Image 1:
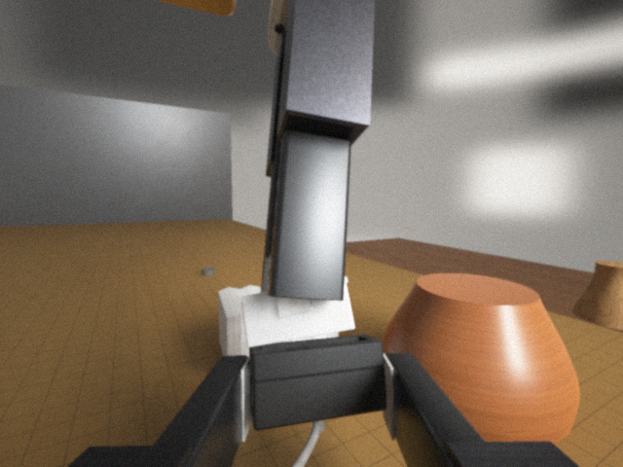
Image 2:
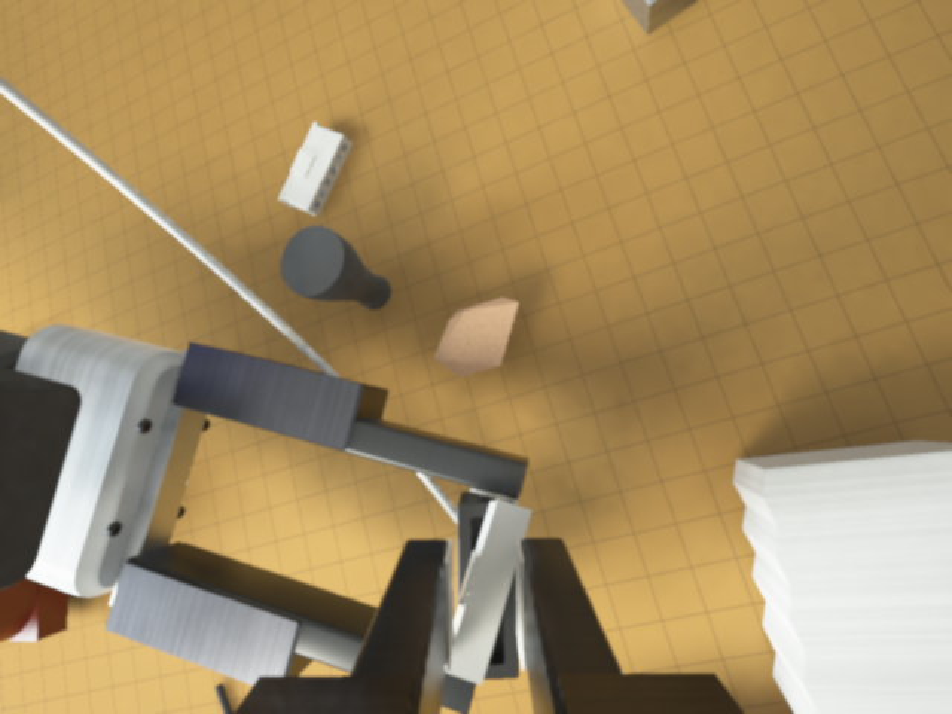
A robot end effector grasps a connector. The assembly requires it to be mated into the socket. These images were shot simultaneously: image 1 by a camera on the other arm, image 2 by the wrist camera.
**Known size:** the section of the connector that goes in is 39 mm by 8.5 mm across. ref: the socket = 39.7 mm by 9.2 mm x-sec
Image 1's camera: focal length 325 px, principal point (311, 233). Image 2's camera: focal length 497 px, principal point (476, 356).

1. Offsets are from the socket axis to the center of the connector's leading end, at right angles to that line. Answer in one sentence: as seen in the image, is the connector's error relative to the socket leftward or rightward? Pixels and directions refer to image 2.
Its error is leftward.
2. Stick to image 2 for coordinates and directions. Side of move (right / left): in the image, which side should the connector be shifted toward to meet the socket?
Right
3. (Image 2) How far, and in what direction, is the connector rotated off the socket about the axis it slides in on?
19 degrees clockwise
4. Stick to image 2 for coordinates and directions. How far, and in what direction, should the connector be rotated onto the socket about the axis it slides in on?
19 degrees counterclockwise
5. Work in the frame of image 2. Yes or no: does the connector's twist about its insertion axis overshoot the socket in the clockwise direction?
Yes
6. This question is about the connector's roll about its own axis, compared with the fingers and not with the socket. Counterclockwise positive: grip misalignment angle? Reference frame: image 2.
-19°
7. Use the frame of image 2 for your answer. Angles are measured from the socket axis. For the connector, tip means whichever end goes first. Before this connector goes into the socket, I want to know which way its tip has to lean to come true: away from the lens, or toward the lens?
Toward the lens
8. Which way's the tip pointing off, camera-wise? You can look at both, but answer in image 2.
Away from the camera.
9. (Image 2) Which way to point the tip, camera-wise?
Toward the camera.
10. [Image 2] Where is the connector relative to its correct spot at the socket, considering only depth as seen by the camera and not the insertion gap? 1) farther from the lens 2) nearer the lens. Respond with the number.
2
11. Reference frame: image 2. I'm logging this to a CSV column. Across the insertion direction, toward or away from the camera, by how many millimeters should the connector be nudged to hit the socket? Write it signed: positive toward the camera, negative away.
-5.0
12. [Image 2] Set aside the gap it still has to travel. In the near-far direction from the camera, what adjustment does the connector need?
Move it farther from the camera.
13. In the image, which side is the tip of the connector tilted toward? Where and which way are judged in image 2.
Left
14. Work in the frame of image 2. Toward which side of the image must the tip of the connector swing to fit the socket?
Right
